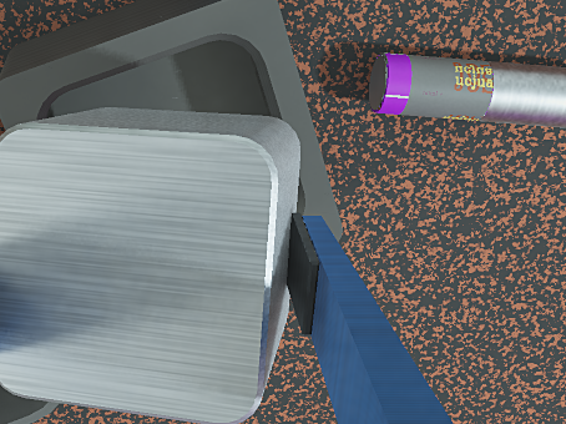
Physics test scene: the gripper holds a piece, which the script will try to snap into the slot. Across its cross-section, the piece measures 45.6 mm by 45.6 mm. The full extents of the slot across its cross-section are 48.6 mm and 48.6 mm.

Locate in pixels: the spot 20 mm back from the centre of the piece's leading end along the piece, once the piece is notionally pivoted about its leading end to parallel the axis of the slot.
(187, 271)
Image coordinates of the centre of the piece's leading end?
(181, 223)
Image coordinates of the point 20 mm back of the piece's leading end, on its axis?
(160, 242)
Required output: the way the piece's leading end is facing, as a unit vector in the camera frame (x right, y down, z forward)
[0.27, -0.17, 0.95]
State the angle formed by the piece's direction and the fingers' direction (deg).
22
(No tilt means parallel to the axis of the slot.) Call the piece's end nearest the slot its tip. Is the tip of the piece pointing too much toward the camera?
No
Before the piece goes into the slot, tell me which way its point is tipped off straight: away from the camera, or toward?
Away
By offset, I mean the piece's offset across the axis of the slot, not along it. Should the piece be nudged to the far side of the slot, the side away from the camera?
No
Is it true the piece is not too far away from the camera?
No
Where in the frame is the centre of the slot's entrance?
(173, 167)
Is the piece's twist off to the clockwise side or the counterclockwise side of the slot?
clockwise
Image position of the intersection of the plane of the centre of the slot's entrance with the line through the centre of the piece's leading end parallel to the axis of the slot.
(175, 175)
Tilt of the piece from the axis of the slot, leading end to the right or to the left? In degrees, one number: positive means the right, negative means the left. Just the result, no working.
12
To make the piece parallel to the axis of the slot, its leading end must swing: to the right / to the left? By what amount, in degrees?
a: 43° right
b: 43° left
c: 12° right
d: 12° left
d
